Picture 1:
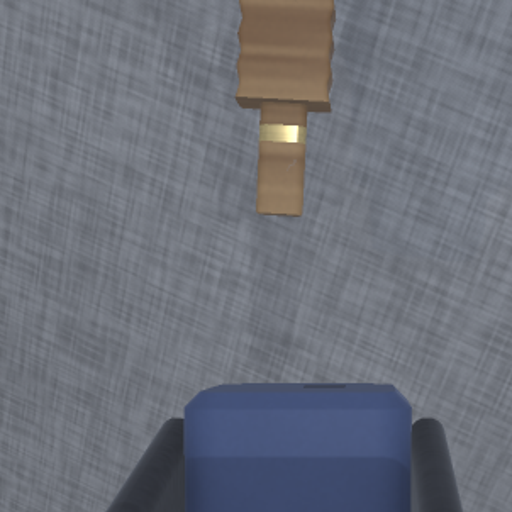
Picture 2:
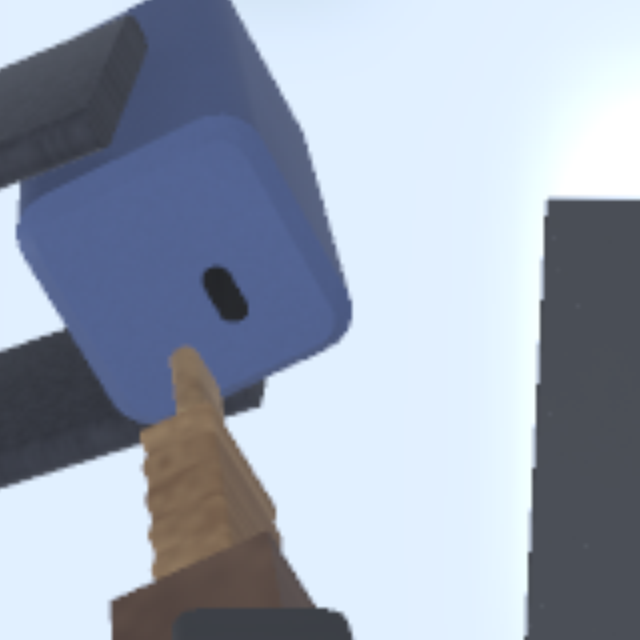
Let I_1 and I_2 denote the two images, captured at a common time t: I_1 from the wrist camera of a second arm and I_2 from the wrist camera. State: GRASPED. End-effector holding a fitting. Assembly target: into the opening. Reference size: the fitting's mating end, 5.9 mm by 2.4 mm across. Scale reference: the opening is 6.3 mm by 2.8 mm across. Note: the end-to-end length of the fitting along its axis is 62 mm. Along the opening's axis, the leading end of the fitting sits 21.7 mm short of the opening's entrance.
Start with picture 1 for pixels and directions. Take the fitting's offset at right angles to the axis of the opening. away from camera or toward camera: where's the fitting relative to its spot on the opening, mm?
toward camera, 1.2 mm
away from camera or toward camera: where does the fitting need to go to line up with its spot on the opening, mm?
away from camera, 1.2 mm
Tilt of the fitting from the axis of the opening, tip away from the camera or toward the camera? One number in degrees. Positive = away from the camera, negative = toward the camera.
0
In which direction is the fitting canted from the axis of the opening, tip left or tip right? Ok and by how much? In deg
Left, 3 degrees
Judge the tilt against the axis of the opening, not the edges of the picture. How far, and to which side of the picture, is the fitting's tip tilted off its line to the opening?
3° to the left
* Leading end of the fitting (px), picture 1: x=279, y=214
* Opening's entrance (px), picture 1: x=324, y=386
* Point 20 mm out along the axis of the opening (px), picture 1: x=324, y=229
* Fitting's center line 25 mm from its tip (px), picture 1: x=288, y=9
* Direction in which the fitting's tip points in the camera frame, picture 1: [-0.05, 1.00, 0.08]
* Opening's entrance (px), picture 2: x=224, y=294
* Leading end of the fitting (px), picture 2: x=194, y=373
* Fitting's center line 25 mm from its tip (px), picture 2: x=222, y=574
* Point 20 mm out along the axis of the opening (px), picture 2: x=241, y=408
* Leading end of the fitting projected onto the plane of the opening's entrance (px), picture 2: x=182, y=254
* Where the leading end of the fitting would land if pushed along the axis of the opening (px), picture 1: x=280, y=387
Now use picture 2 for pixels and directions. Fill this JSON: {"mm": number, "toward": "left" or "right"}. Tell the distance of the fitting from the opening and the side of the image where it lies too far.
{"mm": 3.4, "toward": "left"}
